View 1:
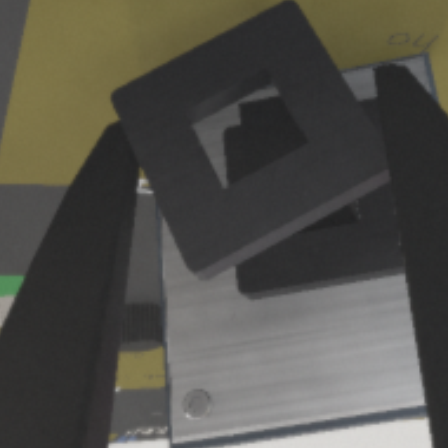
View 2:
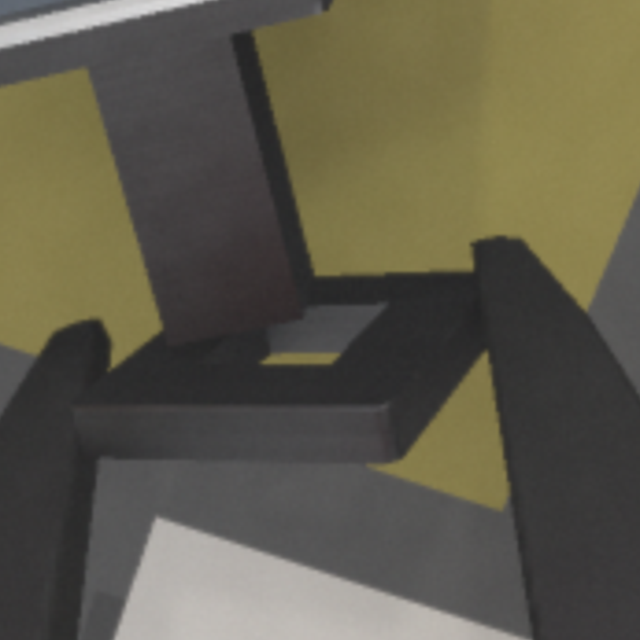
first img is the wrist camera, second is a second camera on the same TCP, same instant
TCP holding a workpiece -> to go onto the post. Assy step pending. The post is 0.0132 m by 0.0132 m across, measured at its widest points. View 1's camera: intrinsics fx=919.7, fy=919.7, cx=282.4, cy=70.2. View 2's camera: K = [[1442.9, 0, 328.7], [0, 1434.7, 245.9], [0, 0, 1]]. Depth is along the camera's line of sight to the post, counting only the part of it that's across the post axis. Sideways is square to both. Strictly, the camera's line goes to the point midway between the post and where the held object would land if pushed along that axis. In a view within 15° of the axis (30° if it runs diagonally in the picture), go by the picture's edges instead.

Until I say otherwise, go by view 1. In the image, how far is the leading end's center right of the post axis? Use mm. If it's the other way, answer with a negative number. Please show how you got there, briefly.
Leading end at [252, 140], post at [282, 132]
Gap along the axis ≈ 3.0 mm
Pushed straight on, it lands at [256, 147]
Its miss has a component of 29.9 px left
Scale that way ≈ 6.37 px/mm
Offset = 29.9 / 6.37 = 4.7 mm
Answer: -4.7

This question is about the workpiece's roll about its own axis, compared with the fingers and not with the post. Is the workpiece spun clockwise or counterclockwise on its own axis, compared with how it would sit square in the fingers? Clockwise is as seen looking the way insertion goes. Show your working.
Across its leading end, its midline runs from [156, 191] to [345, 89]
Square in the fingers, that would run from [148, 158] to [357, 121]
So it's rolled about 20° counterclockwise
Answer: counterclockwise

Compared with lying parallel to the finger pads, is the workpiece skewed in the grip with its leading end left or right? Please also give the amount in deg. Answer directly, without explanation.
left, 3 degrees

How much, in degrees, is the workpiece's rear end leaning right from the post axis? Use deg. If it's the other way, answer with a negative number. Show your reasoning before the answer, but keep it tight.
Leading end at [252, 140]
10 mm back along its center line: [238, 113]
If it were straight, that would be at [235, 114]
The difference has a component of 2.9 px right
At about 6.92 px/mm, that's 2.9 / 6.92 = 0.4 mm
Its rear end leans asin(0.4 / 10) = 2° that way, so its leading end points left
Answer: +2

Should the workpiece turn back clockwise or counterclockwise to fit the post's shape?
clockwise

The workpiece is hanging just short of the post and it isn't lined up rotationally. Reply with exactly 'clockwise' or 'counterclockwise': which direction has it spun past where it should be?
counterclockwise
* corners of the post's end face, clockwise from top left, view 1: [238, 103], [318, 87], [329, 163], [246, 179]
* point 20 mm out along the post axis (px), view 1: [252, 77]
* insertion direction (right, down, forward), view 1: [0.21, 0.44, 0.87]
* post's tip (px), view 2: [244, 308]
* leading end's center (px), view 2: [293, 333]
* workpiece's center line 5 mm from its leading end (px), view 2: [303, 380]
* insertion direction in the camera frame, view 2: [-0.23, -0.93, -0.28]
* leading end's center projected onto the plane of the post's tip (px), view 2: [286, 305]

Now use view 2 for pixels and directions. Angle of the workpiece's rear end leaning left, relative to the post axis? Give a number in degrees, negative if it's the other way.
+2

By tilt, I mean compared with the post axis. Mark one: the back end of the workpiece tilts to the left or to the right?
left

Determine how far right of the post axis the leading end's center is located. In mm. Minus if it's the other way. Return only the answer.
+4.0
